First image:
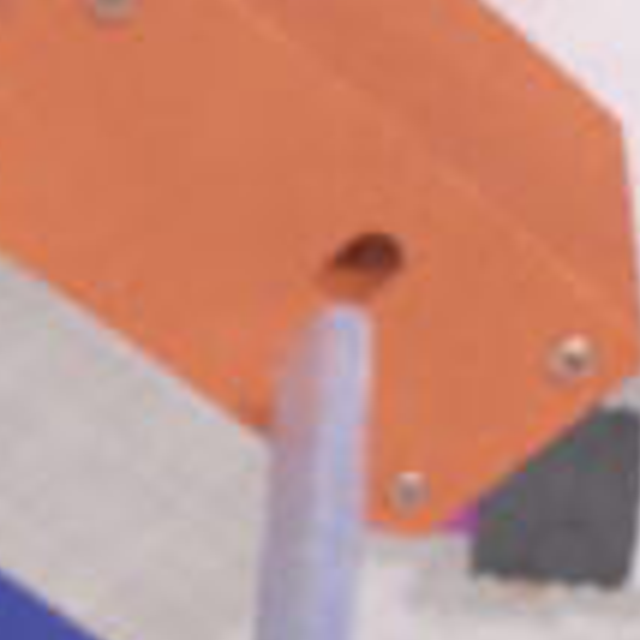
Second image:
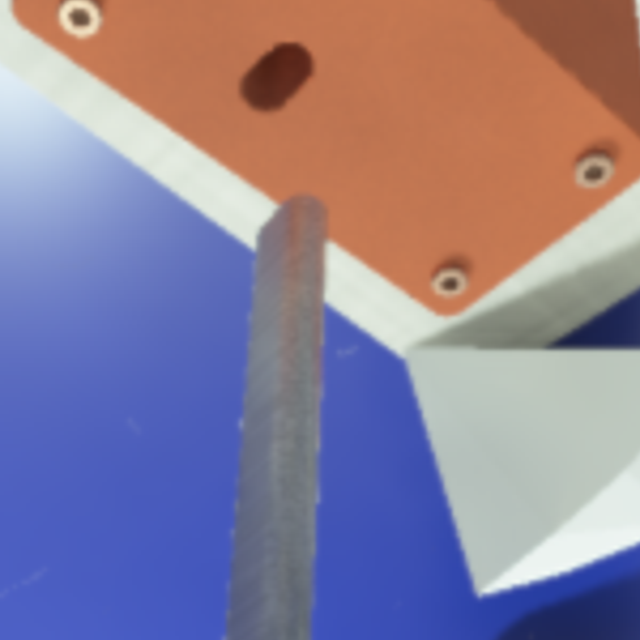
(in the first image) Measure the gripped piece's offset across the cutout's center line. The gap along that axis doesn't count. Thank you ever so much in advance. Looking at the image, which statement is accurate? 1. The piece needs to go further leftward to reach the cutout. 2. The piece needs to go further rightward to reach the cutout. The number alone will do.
2

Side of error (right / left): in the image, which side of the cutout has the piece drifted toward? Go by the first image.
Left

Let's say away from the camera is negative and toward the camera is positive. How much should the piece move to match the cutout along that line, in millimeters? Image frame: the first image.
-3.2 mm

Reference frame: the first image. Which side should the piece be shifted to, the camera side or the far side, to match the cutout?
The far side, 3.2 mm.

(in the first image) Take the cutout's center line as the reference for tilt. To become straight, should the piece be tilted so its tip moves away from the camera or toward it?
It should be tilted so its tip moves away from the camera.

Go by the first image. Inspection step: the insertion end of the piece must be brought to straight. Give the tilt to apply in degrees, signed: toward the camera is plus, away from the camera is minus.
-4°

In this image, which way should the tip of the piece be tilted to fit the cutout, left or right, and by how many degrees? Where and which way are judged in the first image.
Right, 2 degrees

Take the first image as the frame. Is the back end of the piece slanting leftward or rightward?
It slants rightward.

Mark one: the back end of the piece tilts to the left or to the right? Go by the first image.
right
